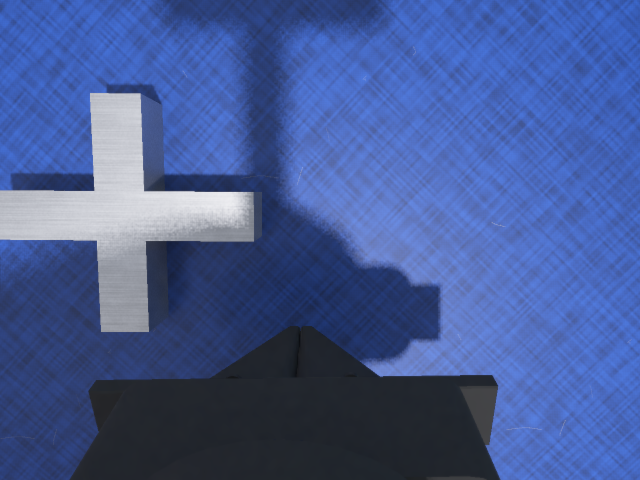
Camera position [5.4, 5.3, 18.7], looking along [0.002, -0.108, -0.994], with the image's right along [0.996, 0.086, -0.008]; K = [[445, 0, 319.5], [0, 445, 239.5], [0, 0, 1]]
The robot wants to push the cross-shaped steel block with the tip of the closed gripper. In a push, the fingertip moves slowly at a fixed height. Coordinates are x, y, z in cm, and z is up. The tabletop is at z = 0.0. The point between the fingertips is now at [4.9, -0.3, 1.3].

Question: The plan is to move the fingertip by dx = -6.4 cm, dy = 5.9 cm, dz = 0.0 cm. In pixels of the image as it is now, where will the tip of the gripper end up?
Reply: [149, 170]

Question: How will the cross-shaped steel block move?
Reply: It slides, and turns counterclockwise by about 30° (seen from above).

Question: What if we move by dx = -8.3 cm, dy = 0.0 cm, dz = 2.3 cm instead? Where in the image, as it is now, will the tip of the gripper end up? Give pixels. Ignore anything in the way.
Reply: [61, 330]

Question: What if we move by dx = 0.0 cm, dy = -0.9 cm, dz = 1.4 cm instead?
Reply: [297, 365]

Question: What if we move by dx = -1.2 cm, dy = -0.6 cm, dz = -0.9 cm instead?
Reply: [272, 336]
